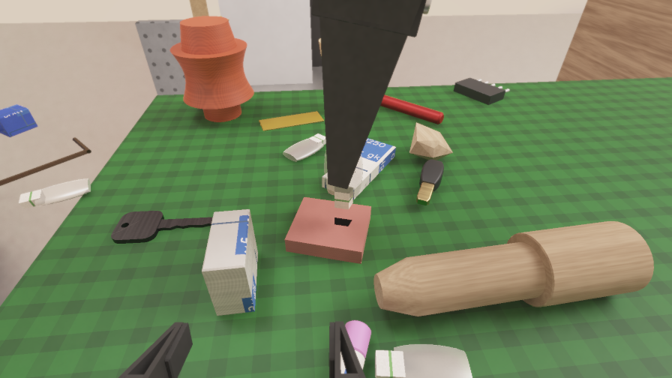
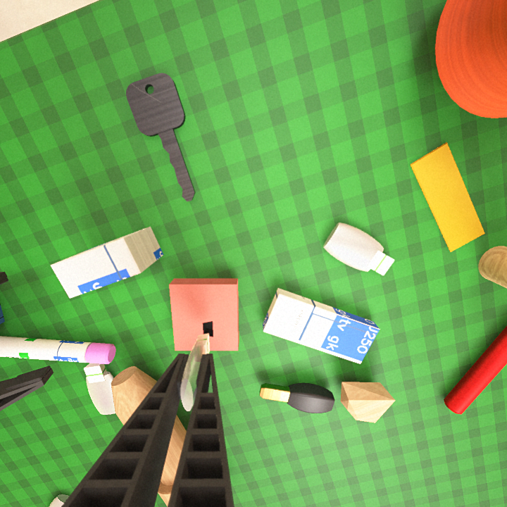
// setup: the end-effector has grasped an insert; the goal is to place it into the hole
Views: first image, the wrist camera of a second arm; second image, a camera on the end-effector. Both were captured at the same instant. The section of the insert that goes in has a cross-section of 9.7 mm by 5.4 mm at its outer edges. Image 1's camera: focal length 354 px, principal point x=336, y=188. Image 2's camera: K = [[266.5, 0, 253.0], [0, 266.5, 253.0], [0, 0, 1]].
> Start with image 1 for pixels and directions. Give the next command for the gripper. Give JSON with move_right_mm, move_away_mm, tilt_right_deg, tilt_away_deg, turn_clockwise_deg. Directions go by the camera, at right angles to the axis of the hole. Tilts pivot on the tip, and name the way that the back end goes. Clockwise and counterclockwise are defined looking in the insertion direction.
{"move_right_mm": 0.0, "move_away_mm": 0.0, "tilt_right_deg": 0, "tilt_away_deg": 0, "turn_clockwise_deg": 0}
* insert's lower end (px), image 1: x=342, y=205
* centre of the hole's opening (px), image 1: x=342, y=222
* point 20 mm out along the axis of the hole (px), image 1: x=343, y=192
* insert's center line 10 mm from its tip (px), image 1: x=342, y=190
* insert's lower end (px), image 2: x=204, y=341
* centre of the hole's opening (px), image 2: x=208, y=329
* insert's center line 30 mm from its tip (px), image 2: x=189, y=385
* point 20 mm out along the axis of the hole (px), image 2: x=200, y=351
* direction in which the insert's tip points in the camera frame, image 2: [0.01, -0.26, 0.97]
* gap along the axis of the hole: 11.6 mm
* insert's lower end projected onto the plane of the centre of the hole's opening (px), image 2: x=208, y=329
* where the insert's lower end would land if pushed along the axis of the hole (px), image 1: x=342, y=222

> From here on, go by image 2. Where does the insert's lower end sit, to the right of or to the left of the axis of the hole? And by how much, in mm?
0.0 mm
